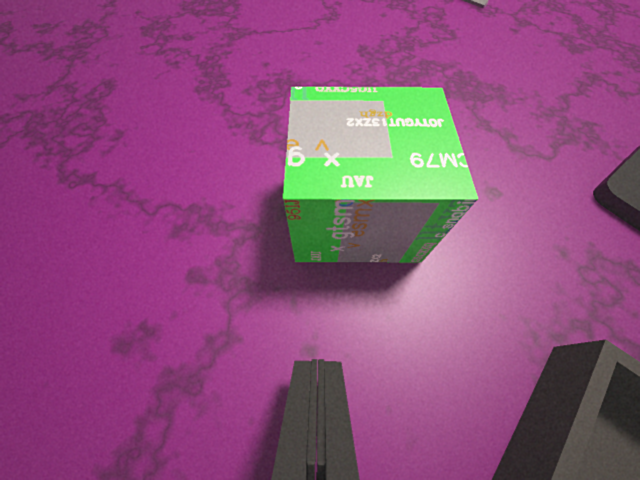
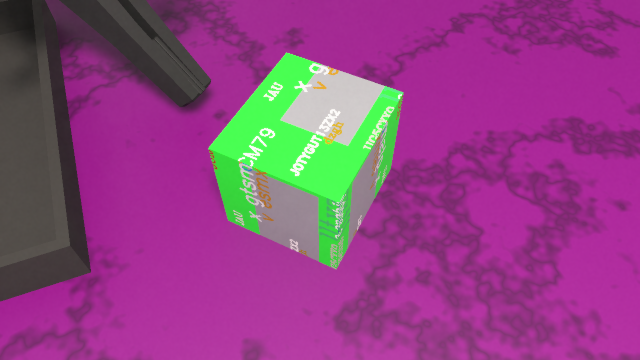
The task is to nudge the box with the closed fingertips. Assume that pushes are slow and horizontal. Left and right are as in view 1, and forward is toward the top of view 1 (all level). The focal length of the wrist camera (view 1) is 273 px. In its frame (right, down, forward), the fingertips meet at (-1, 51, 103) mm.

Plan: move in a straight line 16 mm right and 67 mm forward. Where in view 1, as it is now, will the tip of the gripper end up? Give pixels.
(350, 222)

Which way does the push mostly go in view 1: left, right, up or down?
up

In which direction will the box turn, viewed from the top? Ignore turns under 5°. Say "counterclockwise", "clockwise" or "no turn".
no turn
